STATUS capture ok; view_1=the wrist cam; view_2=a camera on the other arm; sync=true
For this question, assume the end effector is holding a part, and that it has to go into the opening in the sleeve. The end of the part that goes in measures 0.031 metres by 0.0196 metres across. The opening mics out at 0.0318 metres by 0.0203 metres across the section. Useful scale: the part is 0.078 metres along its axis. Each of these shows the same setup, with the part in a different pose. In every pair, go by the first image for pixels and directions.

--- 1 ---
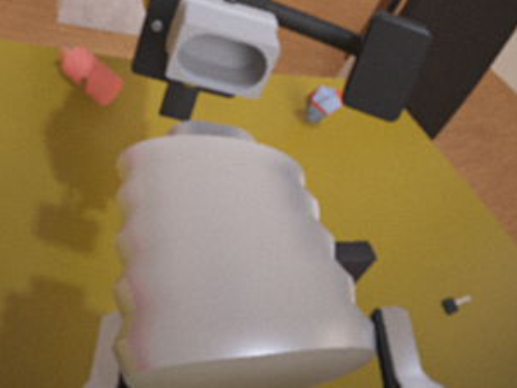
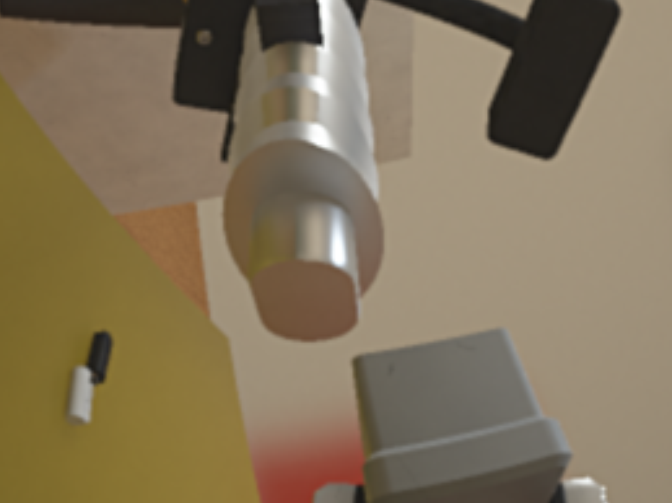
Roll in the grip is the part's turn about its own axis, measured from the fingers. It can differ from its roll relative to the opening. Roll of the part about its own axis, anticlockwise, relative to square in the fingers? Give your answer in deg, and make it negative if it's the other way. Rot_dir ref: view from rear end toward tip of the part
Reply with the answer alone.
-19

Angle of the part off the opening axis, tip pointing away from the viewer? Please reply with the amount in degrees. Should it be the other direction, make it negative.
4

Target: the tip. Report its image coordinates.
(208,145)

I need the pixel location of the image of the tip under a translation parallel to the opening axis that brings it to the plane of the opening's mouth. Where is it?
(208,100)

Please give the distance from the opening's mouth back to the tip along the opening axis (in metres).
0.0237 m

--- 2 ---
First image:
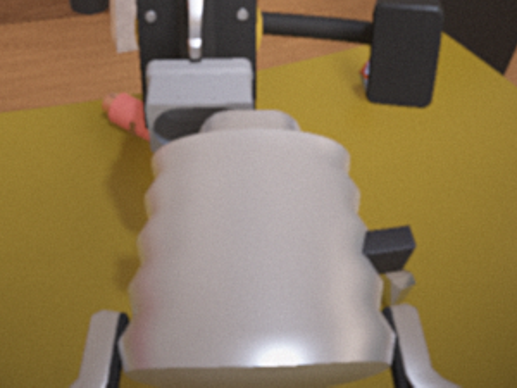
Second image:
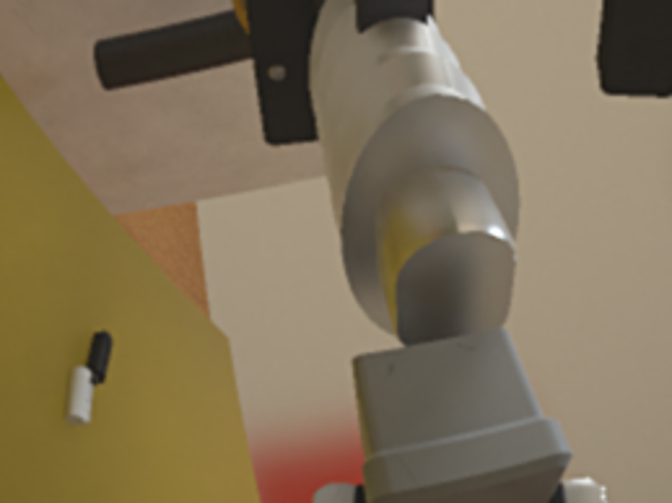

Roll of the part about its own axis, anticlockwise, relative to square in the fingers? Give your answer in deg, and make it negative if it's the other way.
0

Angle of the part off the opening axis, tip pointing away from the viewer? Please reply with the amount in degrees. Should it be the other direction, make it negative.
0

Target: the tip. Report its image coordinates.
(250,132)

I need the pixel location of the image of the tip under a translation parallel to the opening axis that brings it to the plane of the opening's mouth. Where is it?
(247,115)

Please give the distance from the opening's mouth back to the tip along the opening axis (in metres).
0.0079 m
